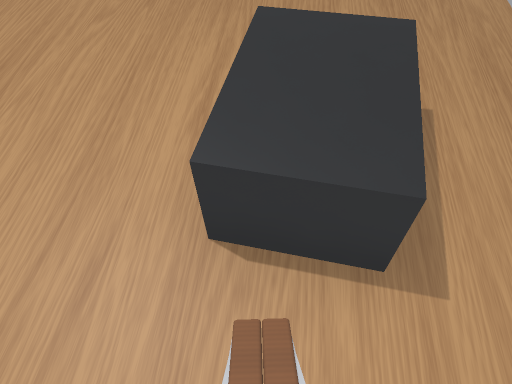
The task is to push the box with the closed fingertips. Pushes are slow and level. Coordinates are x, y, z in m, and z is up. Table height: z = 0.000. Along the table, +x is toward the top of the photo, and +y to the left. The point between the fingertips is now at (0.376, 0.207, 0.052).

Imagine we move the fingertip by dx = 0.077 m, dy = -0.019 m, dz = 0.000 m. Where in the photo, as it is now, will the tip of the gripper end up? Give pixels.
(306, 147)

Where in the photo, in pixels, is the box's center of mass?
(315, 126)

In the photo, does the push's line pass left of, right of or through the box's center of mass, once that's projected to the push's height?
Through it

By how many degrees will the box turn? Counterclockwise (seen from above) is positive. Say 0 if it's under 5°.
0

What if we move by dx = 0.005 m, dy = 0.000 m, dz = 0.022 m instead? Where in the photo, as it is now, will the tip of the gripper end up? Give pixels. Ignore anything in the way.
(261, 294)

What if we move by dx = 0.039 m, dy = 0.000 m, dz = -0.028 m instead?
(261, 261)
